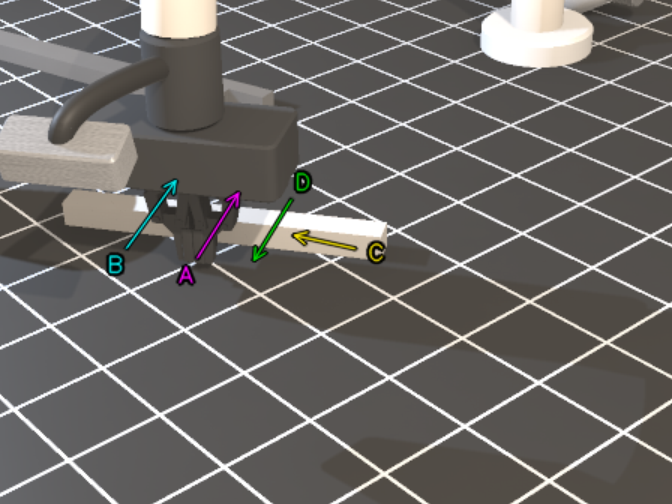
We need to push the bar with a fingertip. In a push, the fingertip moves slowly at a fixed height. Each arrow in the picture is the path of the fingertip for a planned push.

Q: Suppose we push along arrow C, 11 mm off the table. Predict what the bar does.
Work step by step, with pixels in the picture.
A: The push goes from (355, 248) to (294, 235).
In the picture, it goes mostly left.
The center of mass is at (221, 223).
The push's line passes through the center of mass.
Pushing left, through the center of mass, slides it with almost no turn.
Answer: It slides along with almost no turn.
